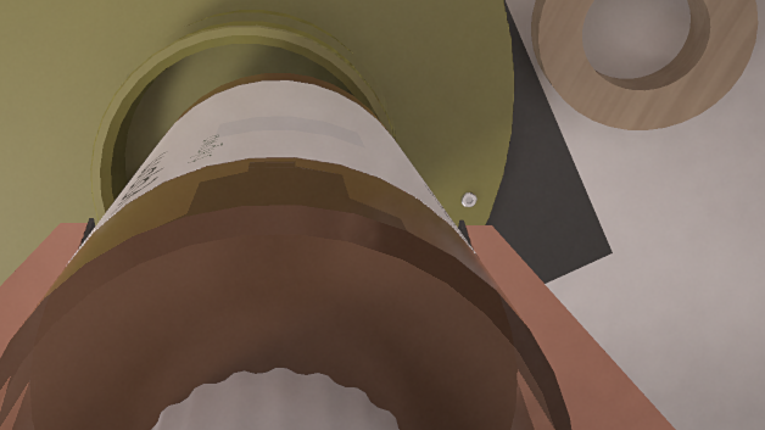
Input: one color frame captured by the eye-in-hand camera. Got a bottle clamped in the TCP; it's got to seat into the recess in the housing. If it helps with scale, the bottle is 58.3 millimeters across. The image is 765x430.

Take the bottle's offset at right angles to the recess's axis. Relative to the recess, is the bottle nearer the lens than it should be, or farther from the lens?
Farther

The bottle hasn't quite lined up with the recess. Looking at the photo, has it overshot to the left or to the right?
It has overshot to the right.
